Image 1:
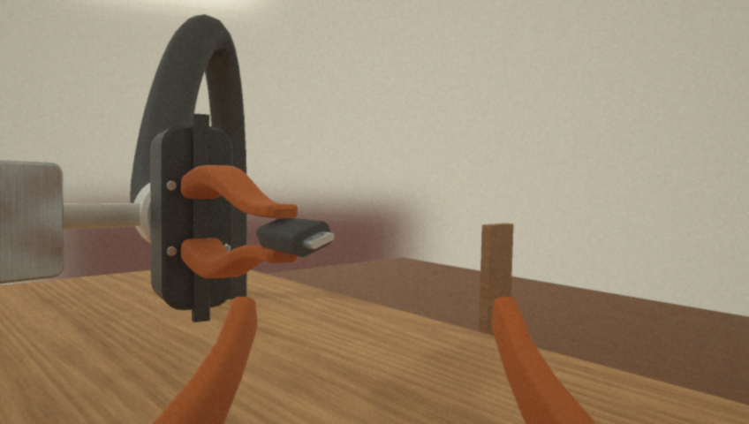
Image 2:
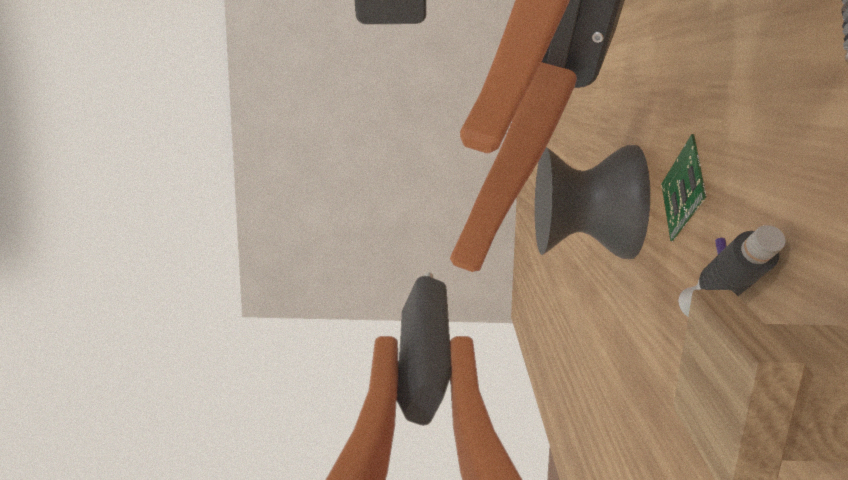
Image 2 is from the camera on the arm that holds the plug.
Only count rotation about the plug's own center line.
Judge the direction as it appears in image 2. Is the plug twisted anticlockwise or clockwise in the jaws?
clockwise

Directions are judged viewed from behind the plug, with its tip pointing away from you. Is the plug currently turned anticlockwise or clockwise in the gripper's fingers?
clockwise

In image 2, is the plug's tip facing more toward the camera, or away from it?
away

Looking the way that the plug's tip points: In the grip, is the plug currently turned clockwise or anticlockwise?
clockwise

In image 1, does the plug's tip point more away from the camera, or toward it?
toward

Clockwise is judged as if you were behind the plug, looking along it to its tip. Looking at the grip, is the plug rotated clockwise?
yes
